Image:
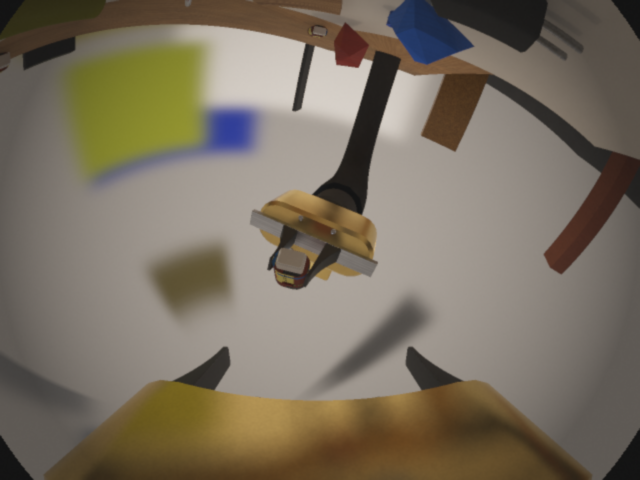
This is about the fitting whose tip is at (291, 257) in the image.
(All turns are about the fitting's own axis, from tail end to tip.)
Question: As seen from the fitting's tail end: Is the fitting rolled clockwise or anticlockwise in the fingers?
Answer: clockwise
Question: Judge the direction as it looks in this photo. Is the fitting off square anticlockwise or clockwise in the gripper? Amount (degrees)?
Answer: anticlockwise, 12°
